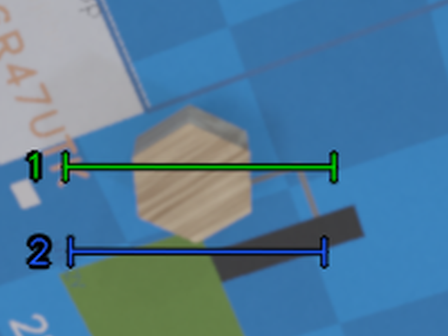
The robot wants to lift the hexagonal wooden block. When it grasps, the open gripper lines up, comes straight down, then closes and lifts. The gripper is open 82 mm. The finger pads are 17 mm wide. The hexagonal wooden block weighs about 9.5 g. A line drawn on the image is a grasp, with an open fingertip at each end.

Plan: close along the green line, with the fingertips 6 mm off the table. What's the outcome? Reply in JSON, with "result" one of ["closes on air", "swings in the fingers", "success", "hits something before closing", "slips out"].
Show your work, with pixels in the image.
Open fingertips: [65, 166] and [333, 167]
Way in: clear.
The fingers overlap it by 10 mm from their tips.
Width at the pads: 34 mm
Once gripped, the pads press on it head-on.
Weight: about 9.5 g
Center of mass: [192, 173], 2 mm horizontally from the middle of where it's gripped
The pads can hold that.
Answer: {"result": "success"}
